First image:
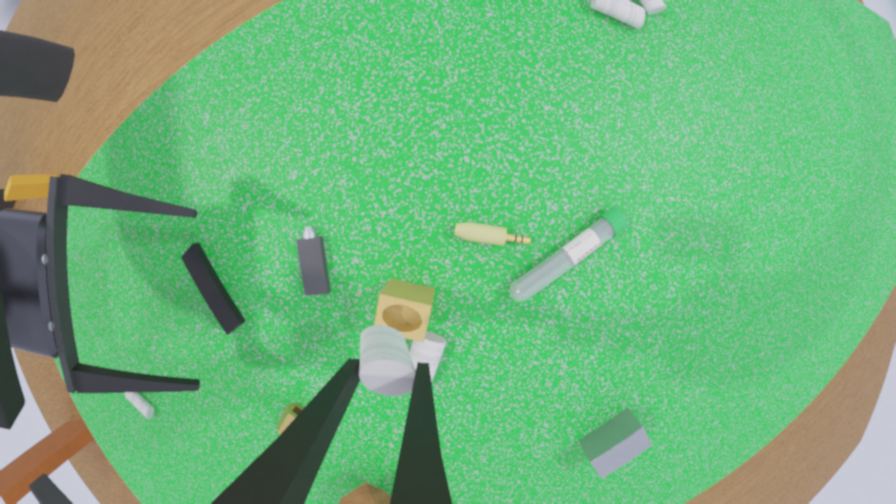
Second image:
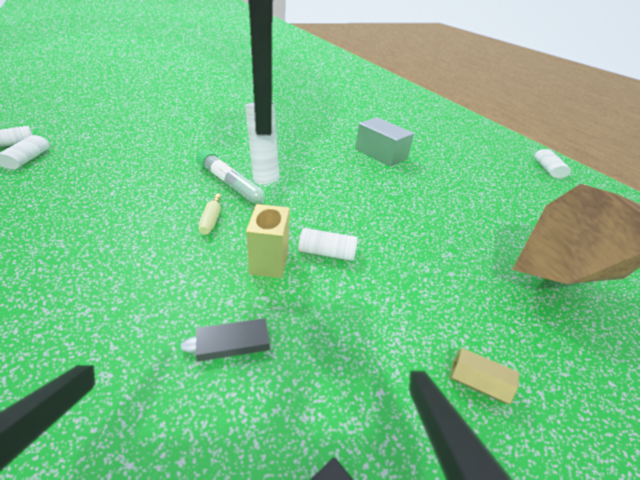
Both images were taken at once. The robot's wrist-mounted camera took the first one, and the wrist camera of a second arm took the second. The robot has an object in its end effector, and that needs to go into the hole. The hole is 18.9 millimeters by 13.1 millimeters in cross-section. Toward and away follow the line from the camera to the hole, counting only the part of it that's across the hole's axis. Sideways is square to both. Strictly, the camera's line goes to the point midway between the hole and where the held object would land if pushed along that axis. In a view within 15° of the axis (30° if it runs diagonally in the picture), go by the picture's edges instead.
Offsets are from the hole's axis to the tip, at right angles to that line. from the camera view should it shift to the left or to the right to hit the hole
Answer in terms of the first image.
to the right
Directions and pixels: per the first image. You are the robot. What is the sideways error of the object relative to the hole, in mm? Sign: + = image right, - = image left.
-3.7 mm
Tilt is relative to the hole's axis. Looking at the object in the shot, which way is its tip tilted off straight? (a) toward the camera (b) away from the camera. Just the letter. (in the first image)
b
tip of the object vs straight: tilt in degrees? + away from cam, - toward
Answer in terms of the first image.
+9°
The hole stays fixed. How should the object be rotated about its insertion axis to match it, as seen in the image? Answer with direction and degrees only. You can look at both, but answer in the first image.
counterclockwise 4 degrees
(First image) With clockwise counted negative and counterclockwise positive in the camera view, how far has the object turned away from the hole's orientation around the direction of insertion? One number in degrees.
-4°
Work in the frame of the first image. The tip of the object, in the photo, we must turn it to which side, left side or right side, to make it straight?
right
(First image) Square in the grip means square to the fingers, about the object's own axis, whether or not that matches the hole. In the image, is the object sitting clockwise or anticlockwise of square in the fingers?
clockwise
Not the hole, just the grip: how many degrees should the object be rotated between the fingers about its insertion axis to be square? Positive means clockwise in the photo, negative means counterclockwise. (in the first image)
-15°
